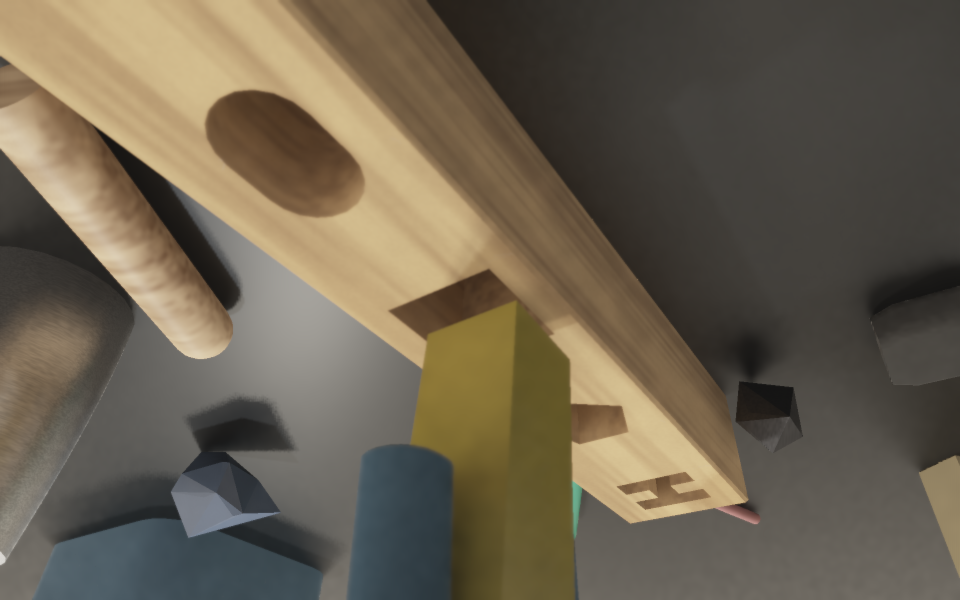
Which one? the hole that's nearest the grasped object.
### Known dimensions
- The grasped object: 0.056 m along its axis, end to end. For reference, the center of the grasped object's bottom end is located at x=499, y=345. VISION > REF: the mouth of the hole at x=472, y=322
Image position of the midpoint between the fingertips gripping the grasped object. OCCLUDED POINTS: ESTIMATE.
x=480, y=496
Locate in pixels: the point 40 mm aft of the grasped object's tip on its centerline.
x=485, y=553
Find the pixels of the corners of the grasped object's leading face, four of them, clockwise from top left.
x=431, y=333, x=515, y=300, x=567, y=357, x=486, y=383
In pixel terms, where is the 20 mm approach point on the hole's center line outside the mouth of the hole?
x=467, y=413
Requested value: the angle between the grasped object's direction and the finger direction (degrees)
8.1°
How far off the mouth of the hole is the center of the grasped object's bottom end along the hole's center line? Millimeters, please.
5.3 mm
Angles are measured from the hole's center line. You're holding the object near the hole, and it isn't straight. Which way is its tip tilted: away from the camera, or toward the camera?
away
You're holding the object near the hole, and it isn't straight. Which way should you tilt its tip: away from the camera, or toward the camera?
toward
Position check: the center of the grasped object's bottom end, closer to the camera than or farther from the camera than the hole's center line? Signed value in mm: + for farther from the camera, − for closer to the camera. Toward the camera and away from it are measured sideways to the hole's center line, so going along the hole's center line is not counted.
-0.3
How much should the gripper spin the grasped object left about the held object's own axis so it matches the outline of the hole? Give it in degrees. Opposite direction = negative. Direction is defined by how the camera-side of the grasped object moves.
0.0
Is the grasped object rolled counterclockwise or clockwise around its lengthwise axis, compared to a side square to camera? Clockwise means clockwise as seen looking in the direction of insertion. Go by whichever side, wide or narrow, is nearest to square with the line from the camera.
counterclockwise
